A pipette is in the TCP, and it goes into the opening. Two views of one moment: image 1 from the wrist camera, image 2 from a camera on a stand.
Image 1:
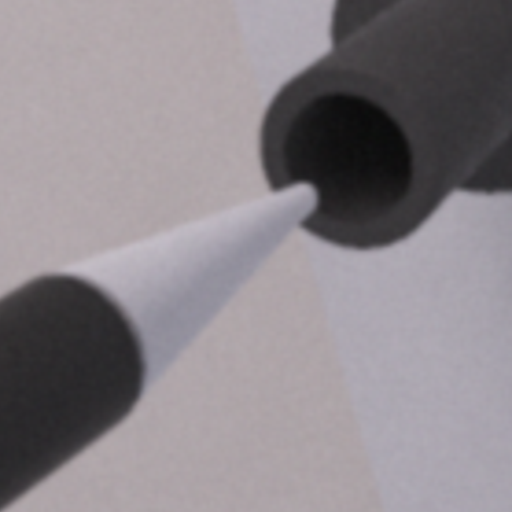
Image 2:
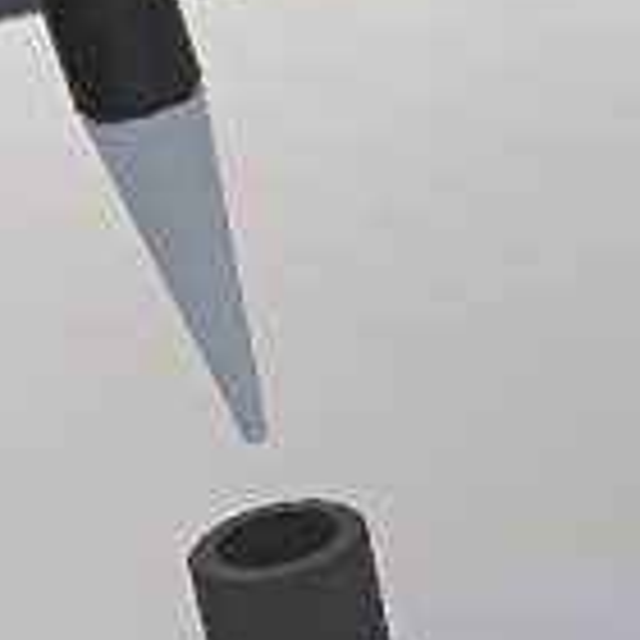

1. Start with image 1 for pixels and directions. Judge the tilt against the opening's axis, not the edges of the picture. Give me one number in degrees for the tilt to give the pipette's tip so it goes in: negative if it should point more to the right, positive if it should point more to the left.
+6°
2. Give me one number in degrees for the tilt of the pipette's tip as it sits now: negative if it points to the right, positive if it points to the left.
-6°
